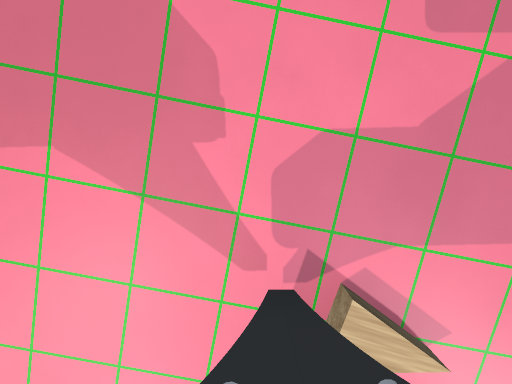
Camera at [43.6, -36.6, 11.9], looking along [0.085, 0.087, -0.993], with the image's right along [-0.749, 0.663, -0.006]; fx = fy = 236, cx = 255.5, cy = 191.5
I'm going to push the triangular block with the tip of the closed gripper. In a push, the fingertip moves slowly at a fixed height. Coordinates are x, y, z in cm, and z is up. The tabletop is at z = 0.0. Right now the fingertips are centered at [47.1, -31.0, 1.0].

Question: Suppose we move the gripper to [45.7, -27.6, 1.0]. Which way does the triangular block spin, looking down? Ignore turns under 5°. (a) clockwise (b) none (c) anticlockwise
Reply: b
